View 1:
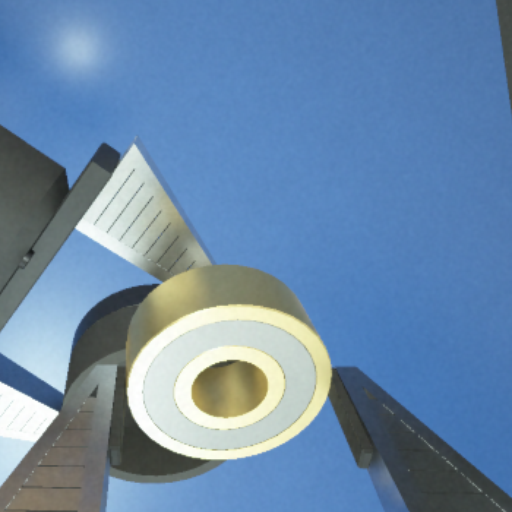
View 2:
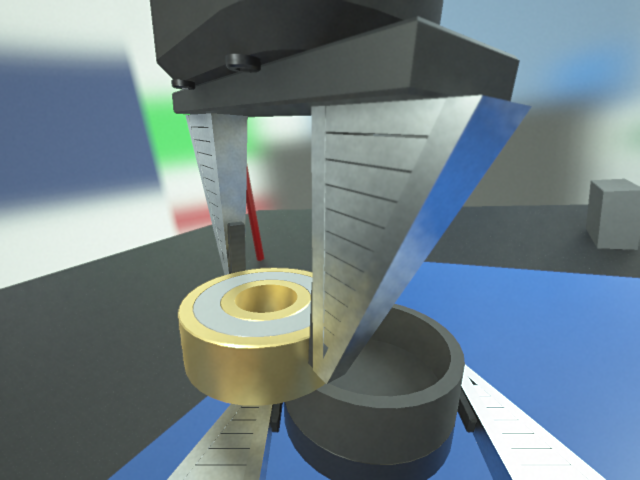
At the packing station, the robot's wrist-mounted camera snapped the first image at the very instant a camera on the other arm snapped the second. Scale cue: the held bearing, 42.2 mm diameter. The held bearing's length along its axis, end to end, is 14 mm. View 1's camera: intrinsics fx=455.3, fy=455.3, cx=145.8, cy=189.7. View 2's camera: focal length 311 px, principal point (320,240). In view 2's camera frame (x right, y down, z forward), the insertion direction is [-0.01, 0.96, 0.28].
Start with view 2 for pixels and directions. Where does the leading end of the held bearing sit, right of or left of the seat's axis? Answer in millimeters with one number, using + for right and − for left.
-28.1
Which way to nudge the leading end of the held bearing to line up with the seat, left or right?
right
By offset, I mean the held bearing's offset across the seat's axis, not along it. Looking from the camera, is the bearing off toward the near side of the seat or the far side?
Near side
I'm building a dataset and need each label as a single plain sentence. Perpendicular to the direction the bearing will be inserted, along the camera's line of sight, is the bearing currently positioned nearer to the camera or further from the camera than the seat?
It is positioned nearer to the camera.
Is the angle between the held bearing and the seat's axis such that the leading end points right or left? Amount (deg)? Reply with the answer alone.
0°
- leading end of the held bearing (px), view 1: (217,341)
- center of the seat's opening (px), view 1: (158,419)
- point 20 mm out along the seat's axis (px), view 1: (164,499)
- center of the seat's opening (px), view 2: (369,339)
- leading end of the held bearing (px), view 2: (268,344)
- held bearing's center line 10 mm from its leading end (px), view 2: (267,311)
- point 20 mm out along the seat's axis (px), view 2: (373,273)
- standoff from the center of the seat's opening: 0.1 mm
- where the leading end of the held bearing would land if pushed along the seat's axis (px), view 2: (268,345)
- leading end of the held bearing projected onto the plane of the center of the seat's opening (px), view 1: (217,341)
